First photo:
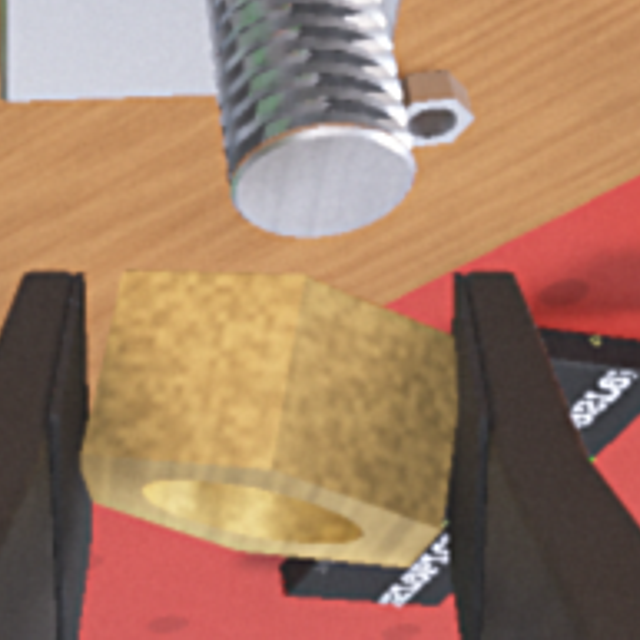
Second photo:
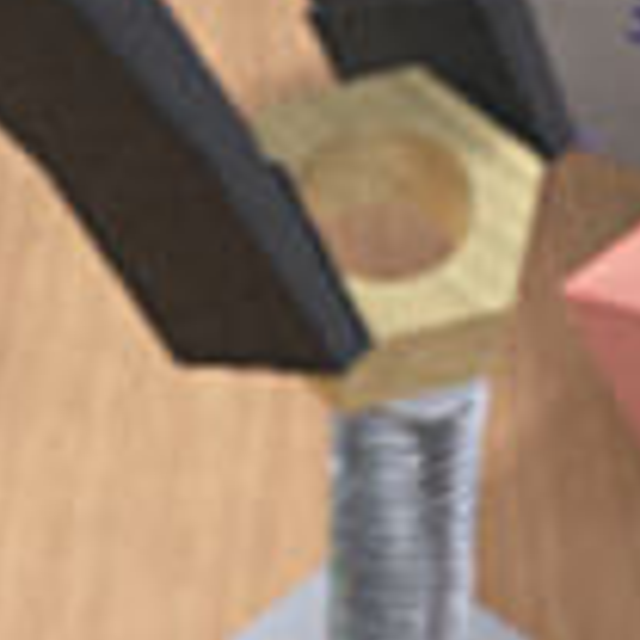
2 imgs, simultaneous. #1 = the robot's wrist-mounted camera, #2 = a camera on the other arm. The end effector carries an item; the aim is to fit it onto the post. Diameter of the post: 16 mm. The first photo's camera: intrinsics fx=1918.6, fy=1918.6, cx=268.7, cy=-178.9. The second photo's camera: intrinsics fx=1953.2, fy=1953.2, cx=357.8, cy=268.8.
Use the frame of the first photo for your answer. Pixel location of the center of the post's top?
(323, 187)

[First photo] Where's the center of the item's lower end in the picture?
(285, 331)

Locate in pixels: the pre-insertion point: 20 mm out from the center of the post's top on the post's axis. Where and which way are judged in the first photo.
(360, 411)

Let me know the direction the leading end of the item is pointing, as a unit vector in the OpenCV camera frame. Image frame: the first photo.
[0.18, -0.84, 0.51]

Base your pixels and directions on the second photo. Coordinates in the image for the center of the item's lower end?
(376, 278)

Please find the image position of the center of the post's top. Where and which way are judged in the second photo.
(409, 362)

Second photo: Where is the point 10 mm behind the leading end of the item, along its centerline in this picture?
(380, 222)

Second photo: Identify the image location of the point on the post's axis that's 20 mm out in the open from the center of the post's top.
(418, 200)

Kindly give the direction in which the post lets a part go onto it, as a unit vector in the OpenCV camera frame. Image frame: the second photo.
[-0.02, 0.78, 0.62]

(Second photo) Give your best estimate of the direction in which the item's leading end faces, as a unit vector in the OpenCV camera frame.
[-0.03, 0.50, 0.87]

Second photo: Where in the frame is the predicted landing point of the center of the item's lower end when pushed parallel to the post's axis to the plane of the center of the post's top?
(372, 384)

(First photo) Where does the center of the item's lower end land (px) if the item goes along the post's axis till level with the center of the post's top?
(265, 186)

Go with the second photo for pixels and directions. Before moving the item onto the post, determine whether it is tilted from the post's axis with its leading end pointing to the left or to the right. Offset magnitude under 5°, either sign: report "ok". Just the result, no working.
ok

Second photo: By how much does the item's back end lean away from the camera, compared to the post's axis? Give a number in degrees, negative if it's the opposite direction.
-22

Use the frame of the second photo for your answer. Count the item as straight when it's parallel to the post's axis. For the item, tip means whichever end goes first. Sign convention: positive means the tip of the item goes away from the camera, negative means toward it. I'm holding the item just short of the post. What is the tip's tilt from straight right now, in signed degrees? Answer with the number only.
22

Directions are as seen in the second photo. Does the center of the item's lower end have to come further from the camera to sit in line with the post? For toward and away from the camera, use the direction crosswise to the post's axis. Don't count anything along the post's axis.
Yes

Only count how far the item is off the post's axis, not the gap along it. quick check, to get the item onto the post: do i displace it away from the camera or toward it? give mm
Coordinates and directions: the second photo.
away from the camera, 3.4 mm
